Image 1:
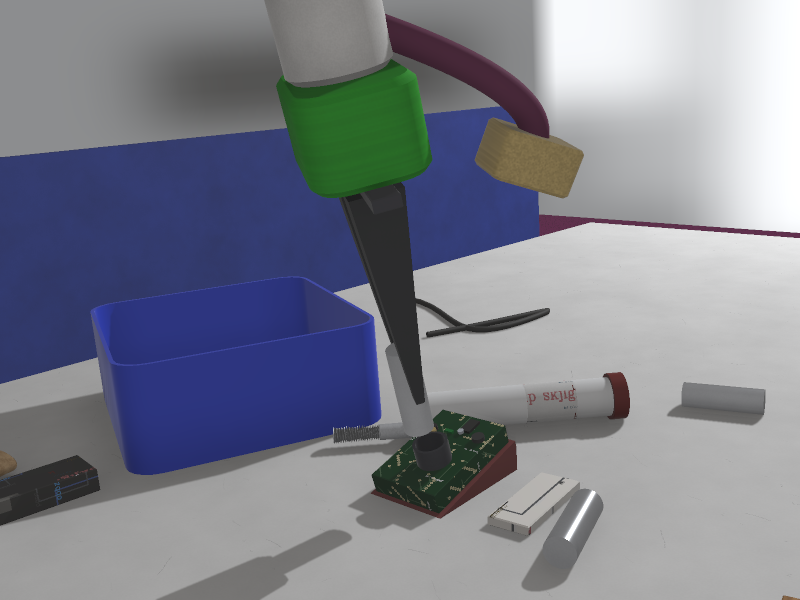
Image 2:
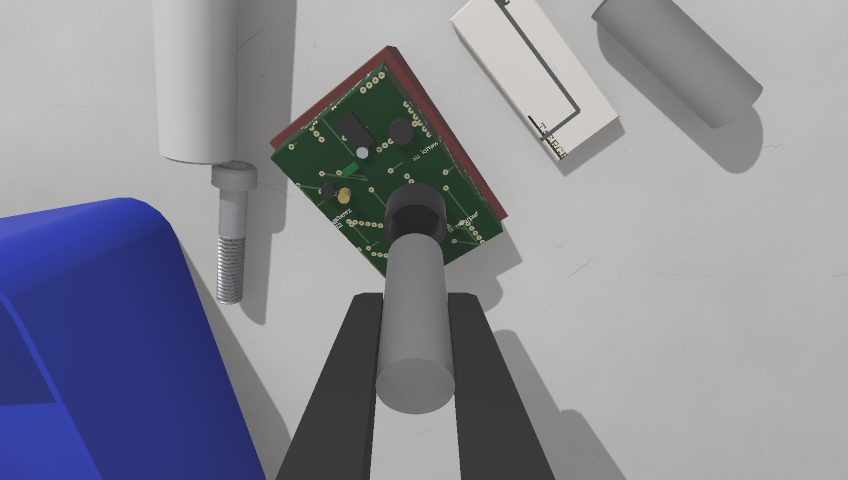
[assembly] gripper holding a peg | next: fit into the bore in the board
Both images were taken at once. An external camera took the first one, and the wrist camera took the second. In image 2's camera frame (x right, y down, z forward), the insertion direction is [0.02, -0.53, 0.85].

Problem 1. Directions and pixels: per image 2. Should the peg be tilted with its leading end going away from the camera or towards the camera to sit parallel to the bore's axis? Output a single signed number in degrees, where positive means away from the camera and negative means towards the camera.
-2
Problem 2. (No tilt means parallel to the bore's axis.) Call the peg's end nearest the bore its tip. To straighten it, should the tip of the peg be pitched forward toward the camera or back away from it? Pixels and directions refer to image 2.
The tip should be pitched forward toward the camera.
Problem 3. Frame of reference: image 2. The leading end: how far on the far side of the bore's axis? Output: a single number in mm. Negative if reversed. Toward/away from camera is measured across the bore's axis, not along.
3
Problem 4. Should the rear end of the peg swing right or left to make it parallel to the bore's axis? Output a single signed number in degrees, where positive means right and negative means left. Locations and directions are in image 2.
-1
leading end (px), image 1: (419, 427)
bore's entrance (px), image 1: (429, 442)
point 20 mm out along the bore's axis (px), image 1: (421, 410)
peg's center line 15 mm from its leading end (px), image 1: (413, 403)
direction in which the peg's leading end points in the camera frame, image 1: [0.20, 0.88, 0.43]
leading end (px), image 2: (415, 257)
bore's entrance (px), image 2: (415, 227)
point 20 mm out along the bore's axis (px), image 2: (413, 265)
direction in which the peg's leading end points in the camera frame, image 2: [0.00, -0.51, 0.86]
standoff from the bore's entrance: 11 mm
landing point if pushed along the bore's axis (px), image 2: (416, 237)
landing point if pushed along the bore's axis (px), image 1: (423, 444)
